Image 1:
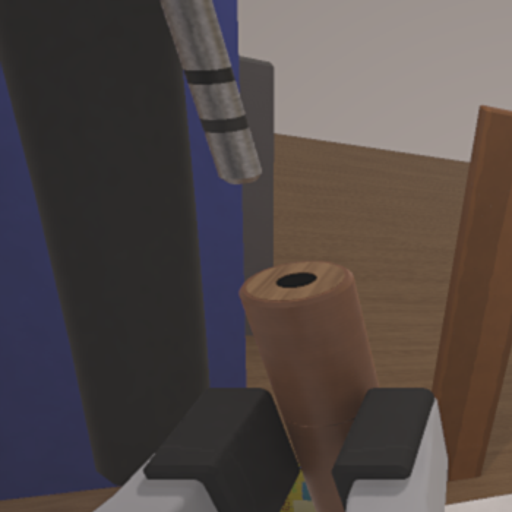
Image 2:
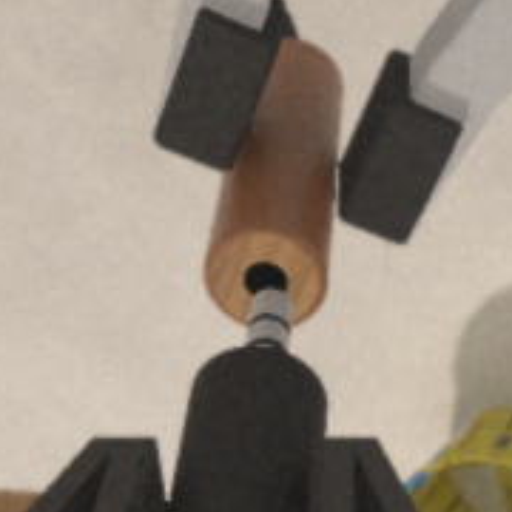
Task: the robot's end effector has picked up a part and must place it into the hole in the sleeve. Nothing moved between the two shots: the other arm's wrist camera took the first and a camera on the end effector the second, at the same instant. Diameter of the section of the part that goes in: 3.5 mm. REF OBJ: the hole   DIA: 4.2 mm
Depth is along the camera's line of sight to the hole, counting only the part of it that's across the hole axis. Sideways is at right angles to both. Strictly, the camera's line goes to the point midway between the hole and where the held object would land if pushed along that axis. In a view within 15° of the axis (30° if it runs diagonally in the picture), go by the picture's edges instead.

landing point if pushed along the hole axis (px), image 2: x=282, y=234
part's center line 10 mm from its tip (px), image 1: x=201, y=48
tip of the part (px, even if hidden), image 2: x=272, y=303
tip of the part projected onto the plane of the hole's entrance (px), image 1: x=281, y=302
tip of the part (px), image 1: x=242, y=180
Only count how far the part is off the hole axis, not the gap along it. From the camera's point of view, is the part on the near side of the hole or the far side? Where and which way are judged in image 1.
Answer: The near side.
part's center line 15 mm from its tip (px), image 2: x=258, y=409
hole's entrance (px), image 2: x=265, y=280
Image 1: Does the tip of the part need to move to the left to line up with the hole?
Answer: no
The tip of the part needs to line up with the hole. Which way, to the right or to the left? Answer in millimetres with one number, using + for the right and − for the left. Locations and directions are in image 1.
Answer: 2
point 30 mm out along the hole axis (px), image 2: x=235, y=486
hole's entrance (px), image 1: x=296, y=280
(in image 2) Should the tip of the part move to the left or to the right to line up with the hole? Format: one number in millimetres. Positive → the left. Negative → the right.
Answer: 1
